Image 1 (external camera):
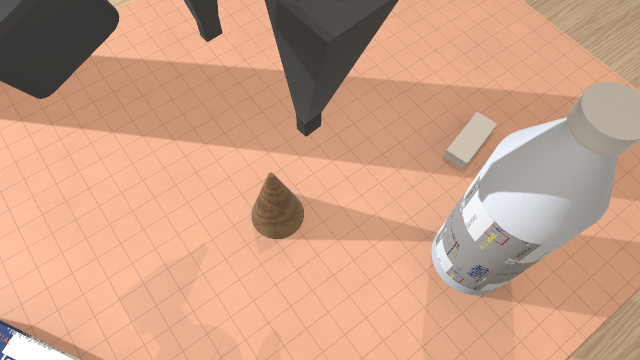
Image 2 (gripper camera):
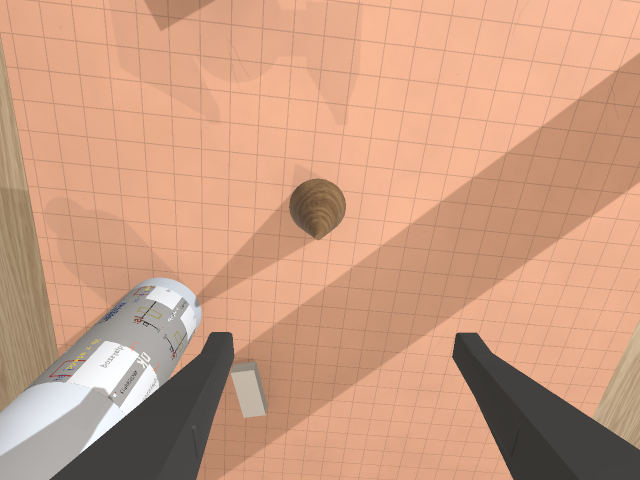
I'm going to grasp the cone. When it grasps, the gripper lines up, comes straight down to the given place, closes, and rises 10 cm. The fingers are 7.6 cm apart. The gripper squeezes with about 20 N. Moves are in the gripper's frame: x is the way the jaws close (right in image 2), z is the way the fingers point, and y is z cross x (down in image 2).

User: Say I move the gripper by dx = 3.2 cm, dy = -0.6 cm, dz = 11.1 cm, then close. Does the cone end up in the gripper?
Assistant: No.
